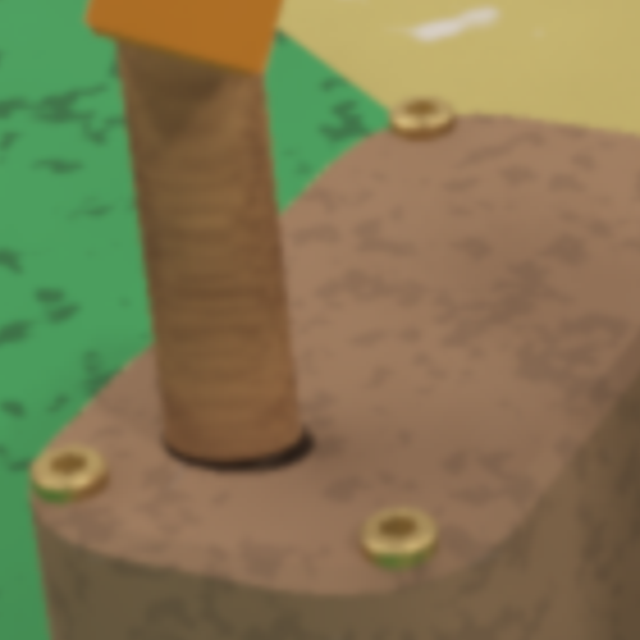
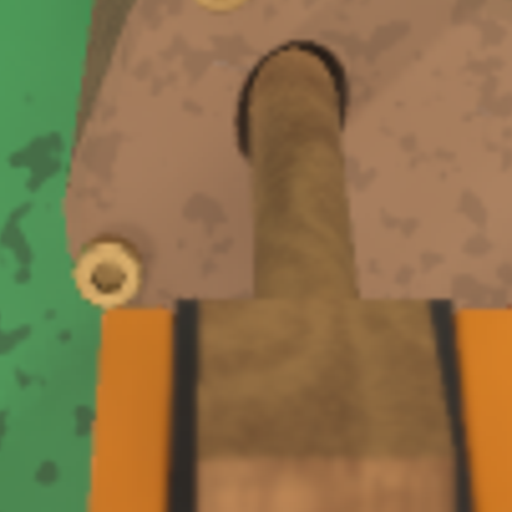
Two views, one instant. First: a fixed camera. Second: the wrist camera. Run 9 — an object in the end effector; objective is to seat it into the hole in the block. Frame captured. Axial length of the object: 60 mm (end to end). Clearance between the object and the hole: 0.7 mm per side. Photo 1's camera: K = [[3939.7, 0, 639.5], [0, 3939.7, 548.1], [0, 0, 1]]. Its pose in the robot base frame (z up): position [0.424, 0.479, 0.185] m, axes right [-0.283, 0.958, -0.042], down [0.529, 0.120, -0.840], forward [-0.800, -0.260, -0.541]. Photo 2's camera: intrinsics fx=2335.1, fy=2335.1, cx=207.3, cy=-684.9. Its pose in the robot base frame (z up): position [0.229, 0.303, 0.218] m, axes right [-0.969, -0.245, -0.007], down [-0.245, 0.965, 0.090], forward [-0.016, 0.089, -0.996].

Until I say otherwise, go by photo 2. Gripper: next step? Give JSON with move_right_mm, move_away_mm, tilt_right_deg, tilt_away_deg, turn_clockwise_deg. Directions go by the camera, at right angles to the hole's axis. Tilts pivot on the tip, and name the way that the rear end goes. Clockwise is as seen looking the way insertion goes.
{"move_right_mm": -0.1, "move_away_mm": 0.3, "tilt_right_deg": 0, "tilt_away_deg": 0, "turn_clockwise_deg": 21}

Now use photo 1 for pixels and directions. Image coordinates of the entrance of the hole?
(237, 440)

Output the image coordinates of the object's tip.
(233, 437)

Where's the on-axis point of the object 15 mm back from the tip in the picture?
(212, 251)

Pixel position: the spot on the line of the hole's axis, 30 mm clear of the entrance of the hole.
(194, 56)

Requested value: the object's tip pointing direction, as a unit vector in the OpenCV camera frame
[0.04, 0.84, 0.54]

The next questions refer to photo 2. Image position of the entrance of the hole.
(291, 110)

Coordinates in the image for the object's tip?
(293, 107)

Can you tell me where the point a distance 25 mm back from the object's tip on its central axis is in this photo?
(304, 265)

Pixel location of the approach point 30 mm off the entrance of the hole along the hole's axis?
(305, 306)

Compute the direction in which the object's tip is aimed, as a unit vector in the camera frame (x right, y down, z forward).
[0.01, -0.09, 1.00]

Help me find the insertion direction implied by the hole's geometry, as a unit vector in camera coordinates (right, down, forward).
[0.01, -0.09, 1.00]

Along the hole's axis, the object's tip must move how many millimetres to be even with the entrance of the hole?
0.1 mm

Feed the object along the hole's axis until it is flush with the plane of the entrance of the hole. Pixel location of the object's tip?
(293, 106)

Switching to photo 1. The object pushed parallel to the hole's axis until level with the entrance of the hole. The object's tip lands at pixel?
(233, 439)
